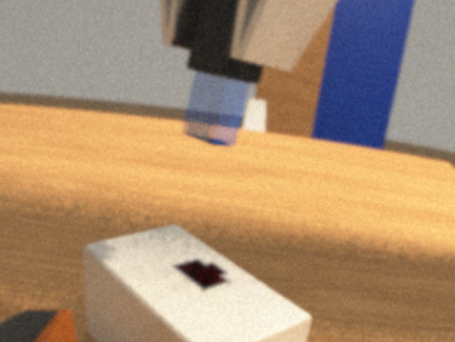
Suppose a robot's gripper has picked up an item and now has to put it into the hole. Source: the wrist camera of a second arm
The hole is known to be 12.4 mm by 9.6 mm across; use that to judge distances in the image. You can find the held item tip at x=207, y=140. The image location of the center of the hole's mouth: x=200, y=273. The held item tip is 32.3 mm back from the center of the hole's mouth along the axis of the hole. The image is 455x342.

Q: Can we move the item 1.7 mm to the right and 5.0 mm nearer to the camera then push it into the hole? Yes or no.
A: No. Swing the item's upper end 6° to the left and 7° nearer to the camera, pivoting on its tip. Then make that move, and guide it straight in.

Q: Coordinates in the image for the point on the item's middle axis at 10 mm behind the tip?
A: x=217, y=97

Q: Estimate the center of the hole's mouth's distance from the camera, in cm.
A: 13.1 cm

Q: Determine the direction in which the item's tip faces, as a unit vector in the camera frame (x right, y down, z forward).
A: [-0.24, 0.93, 0.29]

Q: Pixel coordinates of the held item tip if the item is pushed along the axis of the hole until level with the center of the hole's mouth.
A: x=194, y=263

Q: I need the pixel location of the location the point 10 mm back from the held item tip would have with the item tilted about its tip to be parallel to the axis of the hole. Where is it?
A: x=212, y=97
